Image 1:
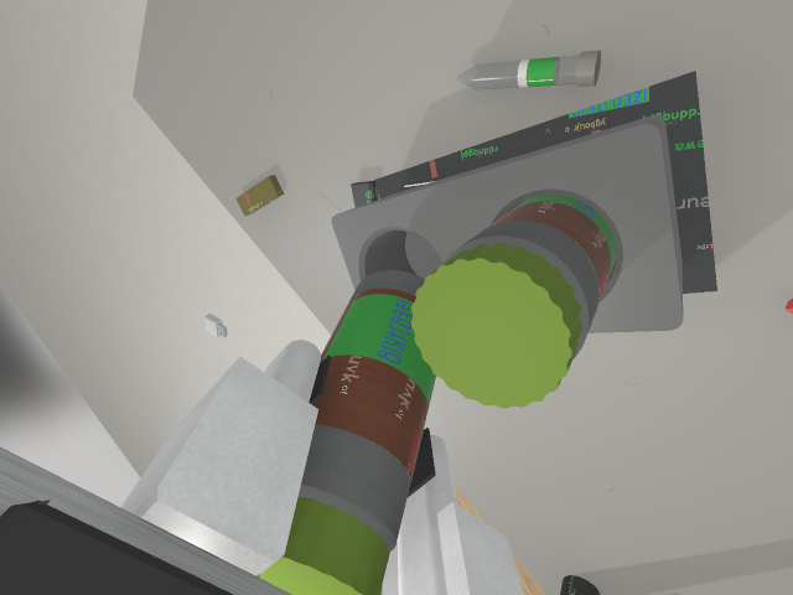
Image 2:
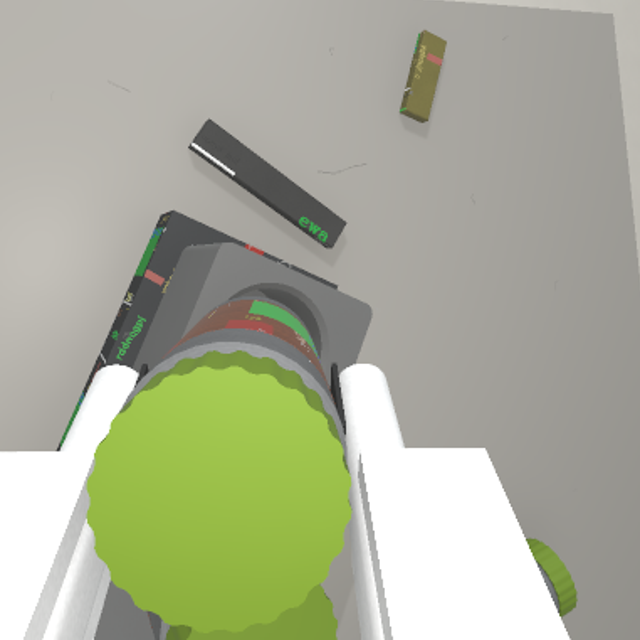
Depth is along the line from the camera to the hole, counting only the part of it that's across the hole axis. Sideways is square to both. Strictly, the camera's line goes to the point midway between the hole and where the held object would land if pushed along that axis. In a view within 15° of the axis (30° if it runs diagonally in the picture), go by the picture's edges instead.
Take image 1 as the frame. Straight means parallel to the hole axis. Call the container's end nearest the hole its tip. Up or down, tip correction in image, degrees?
Down 21.6°
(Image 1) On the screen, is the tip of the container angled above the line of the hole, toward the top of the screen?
Yes
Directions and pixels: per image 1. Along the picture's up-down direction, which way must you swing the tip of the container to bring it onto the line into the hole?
Downward
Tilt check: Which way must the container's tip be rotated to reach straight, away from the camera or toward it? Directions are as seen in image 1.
The tip must be rotated 1.9° toward the camera.
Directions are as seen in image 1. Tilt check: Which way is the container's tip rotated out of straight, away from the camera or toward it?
The tip is rotated 1.9° away from the camera.
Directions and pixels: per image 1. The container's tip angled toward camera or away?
away
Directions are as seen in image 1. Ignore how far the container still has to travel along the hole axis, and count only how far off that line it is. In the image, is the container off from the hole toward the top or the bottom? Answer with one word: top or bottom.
bottom
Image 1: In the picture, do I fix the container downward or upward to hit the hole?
Fix it upward in the picture.
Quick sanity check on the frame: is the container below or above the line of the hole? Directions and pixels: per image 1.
Below
